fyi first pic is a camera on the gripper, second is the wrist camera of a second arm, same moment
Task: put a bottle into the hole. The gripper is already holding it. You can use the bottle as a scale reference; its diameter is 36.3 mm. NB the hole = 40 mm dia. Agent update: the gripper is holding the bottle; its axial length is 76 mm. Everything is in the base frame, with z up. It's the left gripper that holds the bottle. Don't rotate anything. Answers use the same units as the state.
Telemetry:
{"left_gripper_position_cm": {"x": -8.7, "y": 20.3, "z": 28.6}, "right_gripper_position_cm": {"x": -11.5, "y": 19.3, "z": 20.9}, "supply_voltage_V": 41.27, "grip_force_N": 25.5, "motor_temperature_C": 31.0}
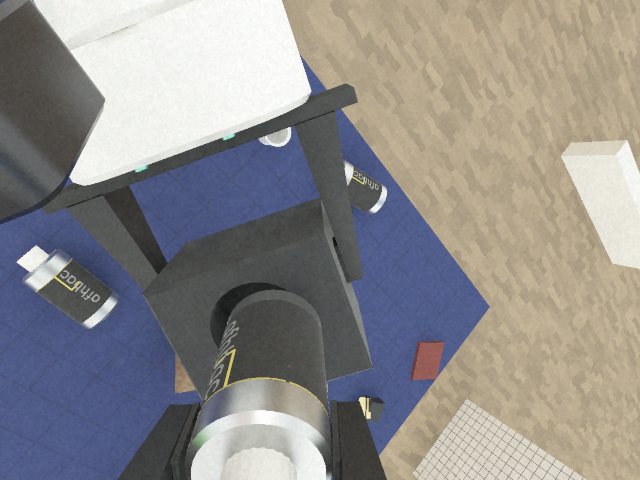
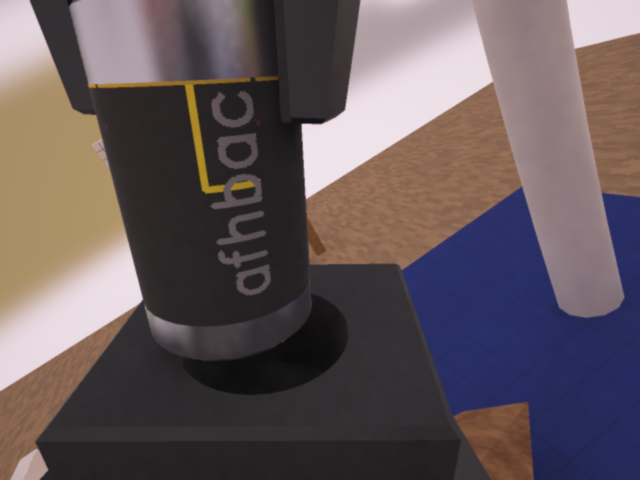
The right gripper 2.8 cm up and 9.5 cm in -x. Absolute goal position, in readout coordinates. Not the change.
{"x": -21.0, "y": 19.3, "z": 23.7}
